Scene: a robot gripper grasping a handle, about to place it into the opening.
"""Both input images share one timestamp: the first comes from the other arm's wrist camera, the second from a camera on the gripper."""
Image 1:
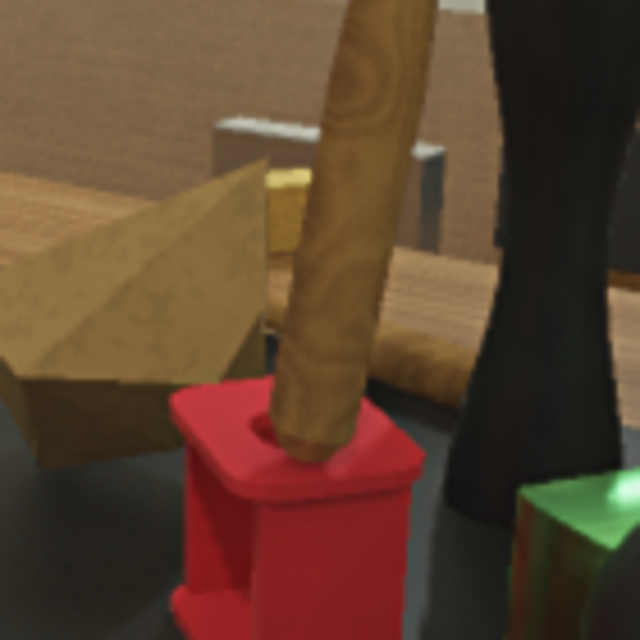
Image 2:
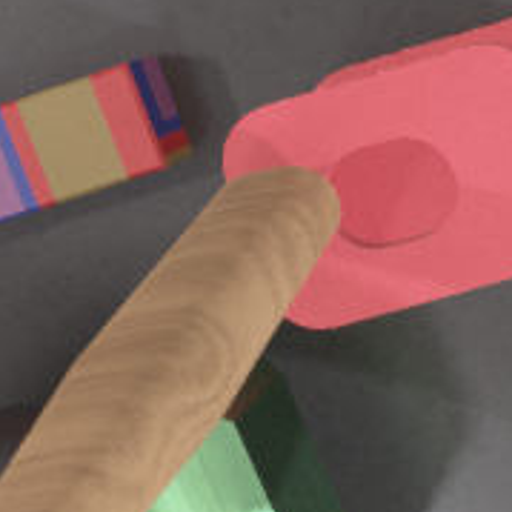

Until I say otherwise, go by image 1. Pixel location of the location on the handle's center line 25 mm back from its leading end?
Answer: (338, 278)
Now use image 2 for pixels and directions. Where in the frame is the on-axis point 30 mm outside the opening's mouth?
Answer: (318, 253)
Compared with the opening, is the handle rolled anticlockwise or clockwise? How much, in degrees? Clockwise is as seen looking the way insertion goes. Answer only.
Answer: Clockwise, 5°
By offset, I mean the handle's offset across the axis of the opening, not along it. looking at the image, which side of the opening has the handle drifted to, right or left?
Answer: left
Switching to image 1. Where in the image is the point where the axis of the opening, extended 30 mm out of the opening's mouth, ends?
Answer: (302, 231)
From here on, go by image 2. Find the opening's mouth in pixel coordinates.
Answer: (389, 193)
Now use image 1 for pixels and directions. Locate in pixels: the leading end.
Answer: (305, 449)
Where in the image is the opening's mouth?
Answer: (296, 429)
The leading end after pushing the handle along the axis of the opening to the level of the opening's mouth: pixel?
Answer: (304, 461)
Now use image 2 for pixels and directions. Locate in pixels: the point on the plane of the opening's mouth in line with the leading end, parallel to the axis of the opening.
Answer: (290, 196)
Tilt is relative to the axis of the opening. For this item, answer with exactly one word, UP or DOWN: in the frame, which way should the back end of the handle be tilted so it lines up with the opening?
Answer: UP
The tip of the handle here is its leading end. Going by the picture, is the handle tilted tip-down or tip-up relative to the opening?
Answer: tip-up
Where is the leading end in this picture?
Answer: (286, 199)
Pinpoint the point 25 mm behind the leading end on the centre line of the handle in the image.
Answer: (226, 283)
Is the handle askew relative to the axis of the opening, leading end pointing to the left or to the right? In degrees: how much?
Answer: Left, 3°
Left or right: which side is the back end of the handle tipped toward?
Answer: Right
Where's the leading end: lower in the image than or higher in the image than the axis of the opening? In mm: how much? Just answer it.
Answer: Lower, 0.5 mm
